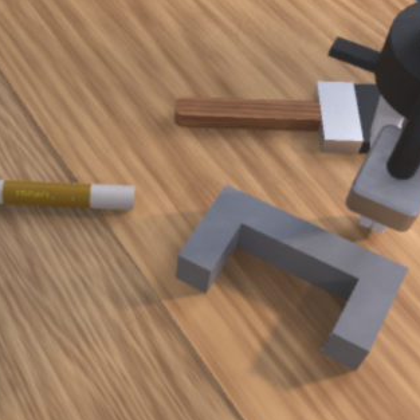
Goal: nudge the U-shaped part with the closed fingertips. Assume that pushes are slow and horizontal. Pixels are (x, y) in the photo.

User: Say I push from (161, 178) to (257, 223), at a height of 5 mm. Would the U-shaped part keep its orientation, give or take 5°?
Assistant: No.

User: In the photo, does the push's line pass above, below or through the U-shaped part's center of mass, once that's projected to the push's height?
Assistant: Above it

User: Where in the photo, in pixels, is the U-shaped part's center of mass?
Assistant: (293, 264)
